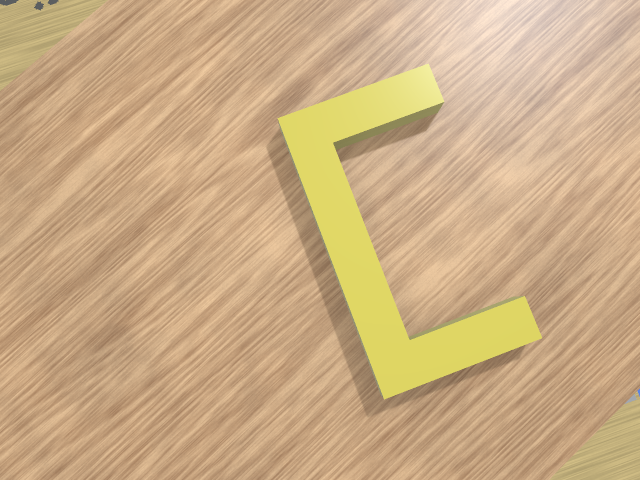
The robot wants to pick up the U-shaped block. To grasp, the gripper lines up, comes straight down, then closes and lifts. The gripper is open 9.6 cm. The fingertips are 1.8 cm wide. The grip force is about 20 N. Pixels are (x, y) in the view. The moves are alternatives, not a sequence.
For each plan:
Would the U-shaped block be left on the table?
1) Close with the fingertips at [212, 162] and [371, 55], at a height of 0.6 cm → Yes.
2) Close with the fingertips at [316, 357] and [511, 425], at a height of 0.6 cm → Yes.
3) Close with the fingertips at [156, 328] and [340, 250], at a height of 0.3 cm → Yes.
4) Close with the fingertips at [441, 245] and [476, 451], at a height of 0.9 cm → No.
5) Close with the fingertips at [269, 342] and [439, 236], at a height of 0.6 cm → No.
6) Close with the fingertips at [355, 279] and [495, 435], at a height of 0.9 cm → Yes.
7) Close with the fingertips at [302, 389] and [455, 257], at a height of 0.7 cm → No.
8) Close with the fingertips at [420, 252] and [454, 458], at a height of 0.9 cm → No.
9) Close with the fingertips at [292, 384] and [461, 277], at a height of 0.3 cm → No.
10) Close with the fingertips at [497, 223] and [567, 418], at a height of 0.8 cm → No.
